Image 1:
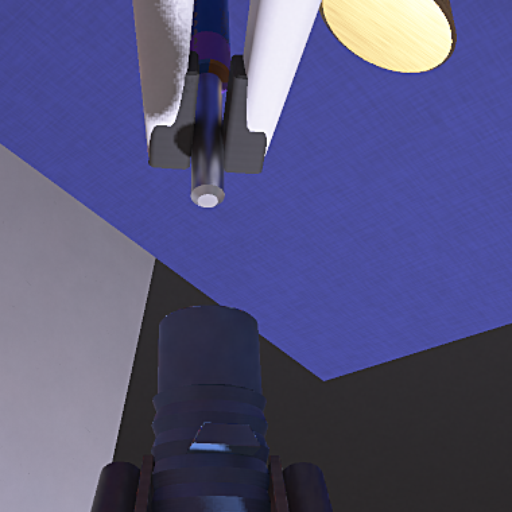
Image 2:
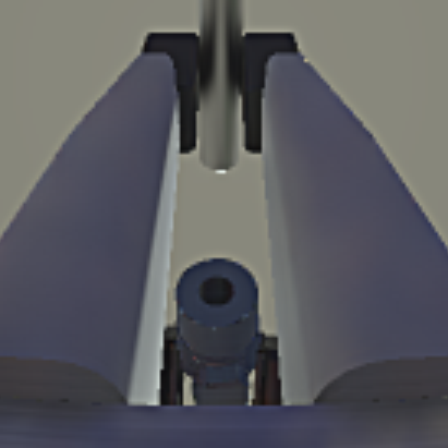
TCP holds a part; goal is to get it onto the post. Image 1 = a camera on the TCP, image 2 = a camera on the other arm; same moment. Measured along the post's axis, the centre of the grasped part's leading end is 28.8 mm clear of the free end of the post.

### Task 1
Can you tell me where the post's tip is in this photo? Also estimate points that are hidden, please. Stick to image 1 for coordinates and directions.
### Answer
(207, 201)

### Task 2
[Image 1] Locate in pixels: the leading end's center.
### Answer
(208, 325)

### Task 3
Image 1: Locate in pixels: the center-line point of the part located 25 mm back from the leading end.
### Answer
(211, 493)

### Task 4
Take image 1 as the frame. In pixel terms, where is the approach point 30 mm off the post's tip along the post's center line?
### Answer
(208, 342)

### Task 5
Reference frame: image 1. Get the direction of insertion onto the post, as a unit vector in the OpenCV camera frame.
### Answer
[0.00, -0.78, 0.63]

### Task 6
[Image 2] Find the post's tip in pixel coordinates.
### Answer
(219, 163)

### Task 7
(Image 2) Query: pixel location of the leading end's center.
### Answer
(216, 291)

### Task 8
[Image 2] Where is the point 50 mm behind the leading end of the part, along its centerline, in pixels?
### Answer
(220, 400)

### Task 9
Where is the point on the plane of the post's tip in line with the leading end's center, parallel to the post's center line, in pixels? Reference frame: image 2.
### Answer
(217, 175)

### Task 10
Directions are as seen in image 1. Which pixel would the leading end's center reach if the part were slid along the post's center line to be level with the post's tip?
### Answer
(207, 189)

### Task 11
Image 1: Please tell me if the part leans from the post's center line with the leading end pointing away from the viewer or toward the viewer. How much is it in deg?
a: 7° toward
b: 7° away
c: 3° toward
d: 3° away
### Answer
a

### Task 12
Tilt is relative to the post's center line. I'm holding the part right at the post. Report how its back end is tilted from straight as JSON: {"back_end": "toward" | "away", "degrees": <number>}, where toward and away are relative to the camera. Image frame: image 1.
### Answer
{"back_end": "away", "degrees": 7}

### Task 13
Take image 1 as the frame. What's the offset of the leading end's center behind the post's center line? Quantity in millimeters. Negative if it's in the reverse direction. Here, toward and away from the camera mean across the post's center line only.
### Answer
-3

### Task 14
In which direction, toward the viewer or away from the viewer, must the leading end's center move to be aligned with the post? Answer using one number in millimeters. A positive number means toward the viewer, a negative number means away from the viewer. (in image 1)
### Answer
-3

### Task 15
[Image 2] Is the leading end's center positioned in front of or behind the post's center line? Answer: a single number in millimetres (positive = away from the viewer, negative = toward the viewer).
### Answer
-3

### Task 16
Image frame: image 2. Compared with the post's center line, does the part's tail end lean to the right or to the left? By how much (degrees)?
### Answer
right, 1°
